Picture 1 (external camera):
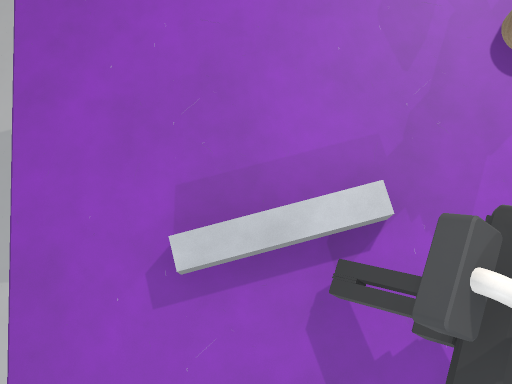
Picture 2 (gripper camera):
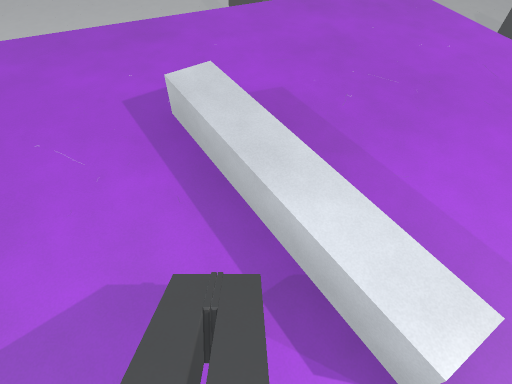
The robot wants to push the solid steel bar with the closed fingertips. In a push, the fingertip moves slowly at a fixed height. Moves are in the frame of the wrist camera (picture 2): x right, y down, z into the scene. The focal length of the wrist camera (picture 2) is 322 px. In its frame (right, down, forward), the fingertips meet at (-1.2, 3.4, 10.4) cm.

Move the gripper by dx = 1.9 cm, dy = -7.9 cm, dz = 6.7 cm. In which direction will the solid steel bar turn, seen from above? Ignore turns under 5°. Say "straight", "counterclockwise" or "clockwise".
clockwise
